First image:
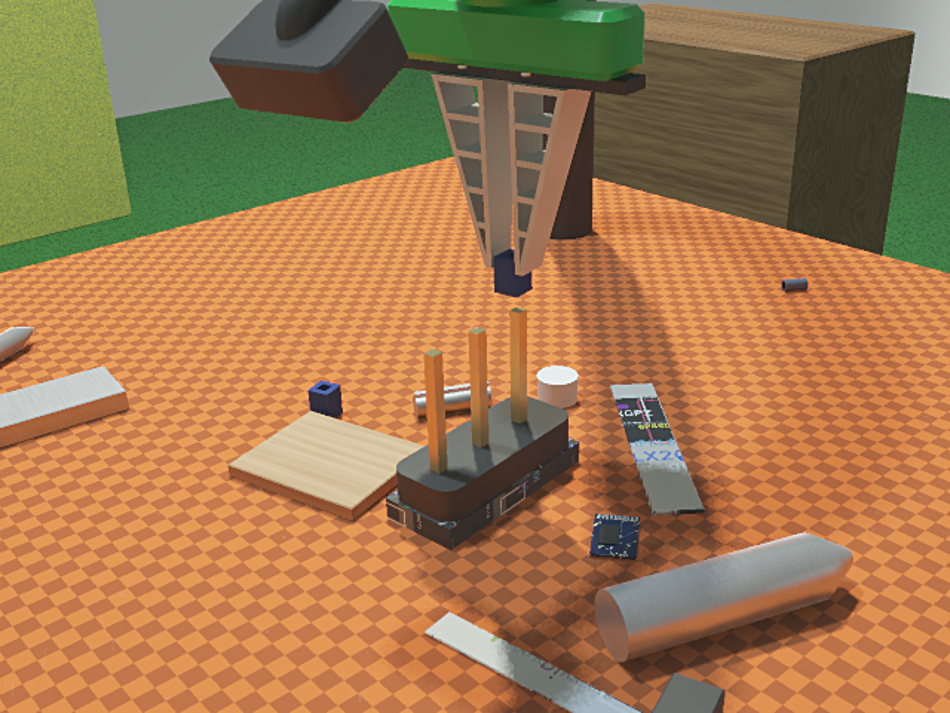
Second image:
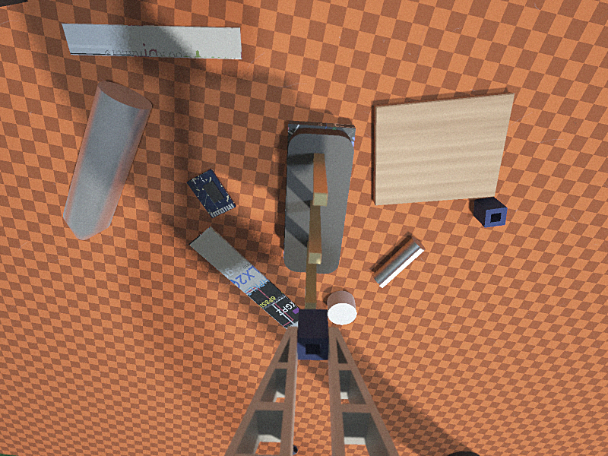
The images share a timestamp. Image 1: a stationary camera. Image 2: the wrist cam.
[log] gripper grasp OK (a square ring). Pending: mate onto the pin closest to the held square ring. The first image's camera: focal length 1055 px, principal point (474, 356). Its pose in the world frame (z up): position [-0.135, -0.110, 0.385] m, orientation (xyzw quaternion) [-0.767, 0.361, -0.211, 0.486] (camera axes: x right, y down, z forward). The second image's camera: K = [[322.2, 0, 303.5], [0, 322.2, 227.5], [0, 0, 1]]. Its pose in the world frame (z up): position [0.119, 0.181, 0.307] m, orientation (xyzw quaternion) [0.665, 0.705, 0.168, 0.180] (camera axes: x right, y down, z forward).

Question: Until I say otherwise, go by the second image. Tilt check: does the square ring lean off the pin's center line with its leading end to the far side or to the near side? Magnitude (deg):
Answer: 0°

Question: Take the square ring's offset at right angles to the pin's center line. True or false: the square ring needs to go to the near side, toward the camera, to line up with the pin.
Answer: False
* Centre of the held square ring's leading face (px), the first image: (513, 290)
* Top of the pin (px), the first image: (518, 309)
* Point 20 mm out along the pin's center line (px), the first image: (517, 271)
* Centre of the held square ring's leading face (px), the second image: (313, 319)
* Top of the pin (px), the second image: (310, 307)
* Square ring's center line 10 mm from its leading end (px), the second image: (313, 335)
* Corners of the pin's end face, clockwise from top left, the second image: (305, 303), (315, 304), (315, 311), (305, 311)
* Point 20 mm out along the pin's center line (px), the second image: (310, 337)
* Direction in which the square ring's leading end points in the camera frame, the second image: [0.03, -0.48, 0.88]
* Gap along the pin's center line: 10.1 mm
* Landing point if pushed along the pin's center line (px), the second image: (313, 304)
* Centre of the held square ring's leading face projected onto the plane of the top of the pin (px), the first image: (513, 310)

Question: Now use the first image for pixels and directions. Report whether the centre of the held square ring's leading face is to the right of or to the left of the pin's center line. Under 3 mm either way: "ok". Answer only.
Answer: ok
